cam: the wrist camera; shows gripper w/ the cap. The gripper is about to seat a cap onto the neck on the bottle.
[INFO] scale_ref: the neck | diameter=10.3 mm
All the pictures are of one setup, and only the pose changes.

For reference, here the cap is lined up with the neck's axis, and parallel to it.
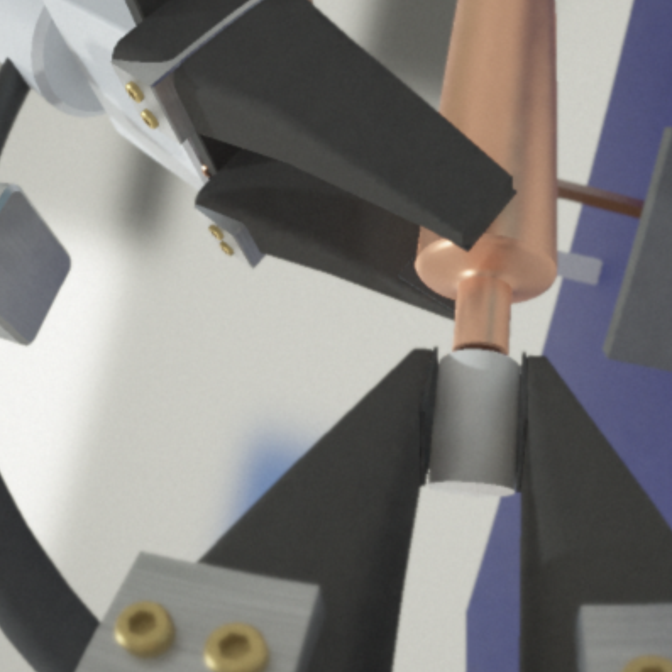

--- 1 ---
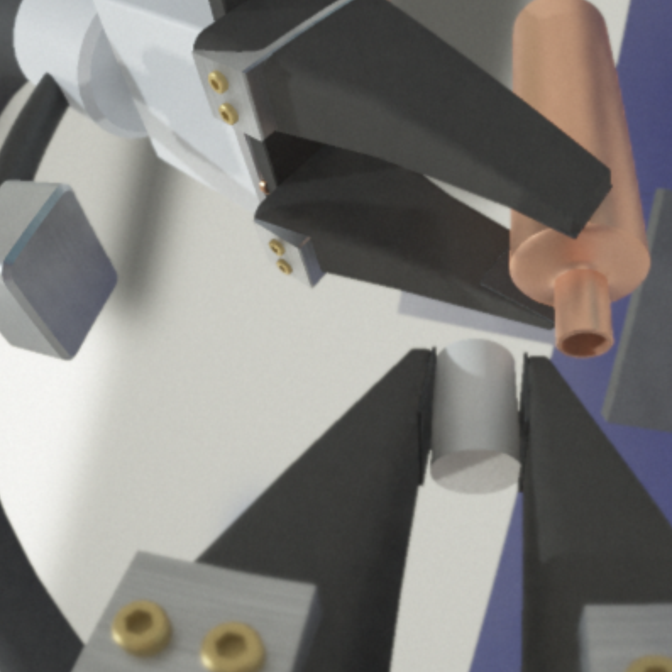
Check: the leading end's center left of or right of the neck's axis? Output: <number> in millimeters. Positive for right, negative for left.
-20
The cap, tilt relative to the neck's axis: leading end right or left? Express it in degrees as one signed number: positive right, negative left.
-4
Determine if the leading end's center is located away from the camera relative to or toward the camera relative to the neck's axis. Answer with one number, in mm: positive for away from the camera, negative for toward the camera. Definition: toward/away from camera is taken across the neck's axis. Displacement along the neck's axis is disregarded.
3
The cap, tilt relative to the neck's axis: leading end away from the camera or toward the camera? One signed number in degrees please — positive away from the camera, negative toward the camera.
12
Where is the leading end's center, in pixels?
[474, 364]
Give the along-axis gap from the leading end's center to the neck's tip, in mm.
2 mm

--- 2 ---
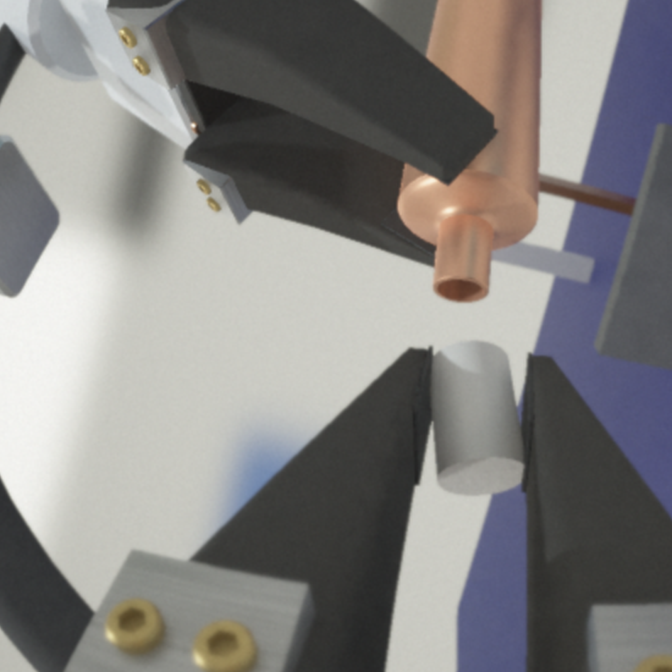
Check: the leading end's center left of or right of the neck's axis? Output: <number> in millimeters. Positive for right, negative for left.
3
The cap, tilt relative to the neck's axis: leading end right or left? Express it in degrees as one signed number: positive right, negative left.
-9
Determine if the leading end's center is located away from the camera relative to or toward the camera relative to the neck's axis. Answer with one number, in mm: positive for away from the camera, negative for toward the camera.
6
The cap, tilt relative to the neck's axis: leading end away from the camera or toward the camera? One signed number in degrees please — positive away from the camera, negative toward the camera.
15
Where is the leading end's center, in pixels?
[468, 363]
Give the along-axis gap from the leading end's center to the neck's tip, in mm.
12 mm

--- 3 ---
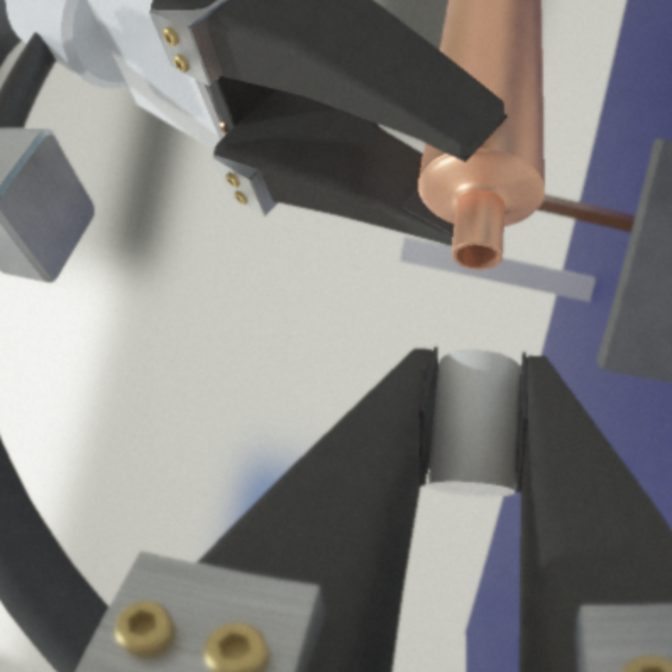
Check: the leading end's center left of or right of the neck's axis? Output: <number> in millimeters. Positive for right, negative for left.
2
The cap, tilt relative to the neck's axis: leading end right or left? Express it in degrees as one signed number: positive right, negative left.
1
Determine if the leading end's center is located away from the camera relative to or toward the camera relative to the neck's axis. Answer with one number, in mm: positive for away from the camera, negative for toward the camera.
-2
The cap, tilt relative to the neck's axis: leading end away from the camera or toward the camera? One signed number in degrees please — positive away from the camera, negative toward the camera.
-2
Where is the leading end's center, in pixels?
[479, 364]
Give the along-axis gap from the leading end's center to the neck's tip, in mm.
24 mm

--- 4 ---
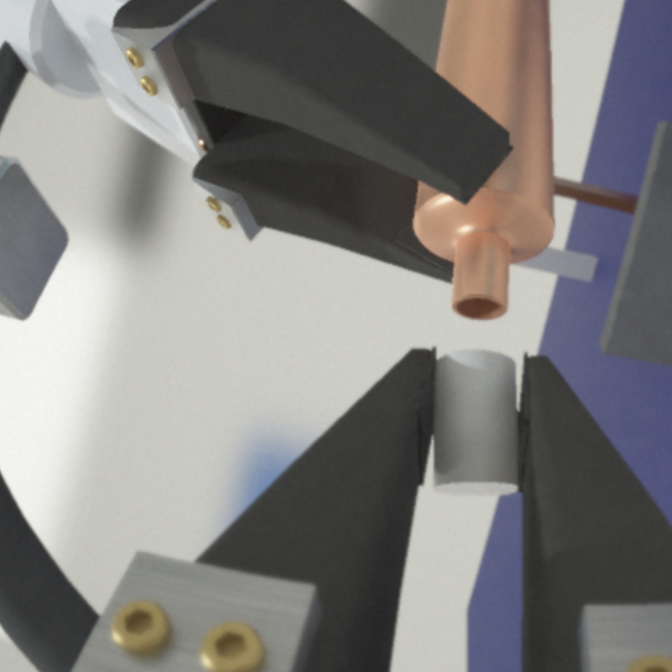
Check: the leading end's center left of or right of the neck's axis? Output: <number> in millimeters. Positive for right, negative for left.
0
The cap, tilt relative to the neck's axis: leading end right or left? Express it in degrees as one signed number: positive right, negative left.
-3
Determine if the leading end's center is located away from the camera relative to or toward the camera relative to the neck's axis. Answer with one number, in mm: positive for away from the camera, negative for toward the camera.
4
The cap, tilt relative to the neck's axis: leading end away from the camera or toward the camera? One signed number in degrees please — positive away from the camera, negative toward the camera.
0
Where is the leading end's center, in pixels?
[475, 364]
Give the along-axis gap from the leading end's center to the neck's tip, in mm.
9 mm
